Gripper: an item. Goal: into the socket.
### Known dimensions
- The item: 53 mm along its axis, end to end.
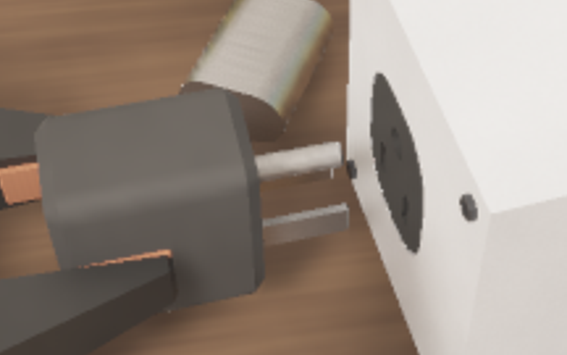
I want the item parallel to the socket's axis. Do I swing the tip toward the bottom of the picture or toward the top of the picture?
up

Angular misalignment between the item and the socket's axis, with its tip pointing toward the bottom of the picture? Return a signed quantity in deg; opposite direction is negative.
+2

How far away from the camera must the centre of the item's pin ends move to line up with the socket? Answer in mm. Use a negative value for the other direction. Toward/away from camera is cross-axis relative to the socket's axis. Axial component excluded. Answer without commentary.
-15.1

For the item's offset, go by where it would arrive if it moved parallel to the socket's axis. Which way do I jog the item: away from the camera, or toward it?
toward
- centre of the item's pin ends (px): [340, 173]
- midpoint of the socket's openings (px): [395, 164]
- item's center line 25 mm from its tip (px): [208, 199]
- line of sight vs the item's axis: 80°
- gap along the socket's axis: 7.0 mm
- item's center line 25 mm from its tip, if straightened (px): [209, 203]
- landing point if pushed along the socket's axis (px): [375, 165]
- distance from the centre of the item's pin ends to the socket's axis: 15.1 mm
